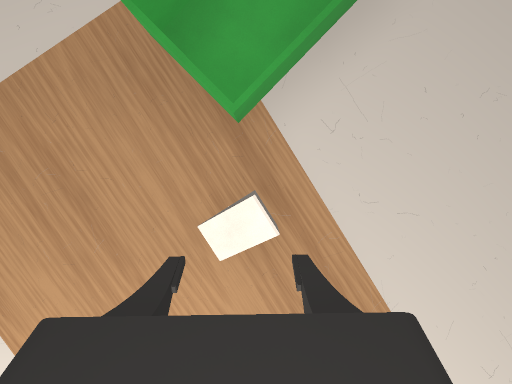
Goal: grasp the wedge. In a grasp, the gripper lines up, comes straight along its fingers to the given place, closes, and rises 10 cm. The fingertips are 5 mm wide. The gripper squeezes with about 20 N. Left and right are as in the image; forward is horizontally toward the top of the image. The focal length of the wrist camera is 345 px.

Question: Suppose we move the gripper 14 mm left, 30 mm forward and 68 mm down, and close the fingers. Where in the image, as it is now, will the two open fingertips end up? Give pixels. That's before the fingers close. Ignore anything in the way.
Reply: [184, 189] and [262, 188]

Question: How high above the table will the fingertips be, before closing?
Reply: 19 mm

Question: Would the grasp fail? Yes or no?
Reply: Yes
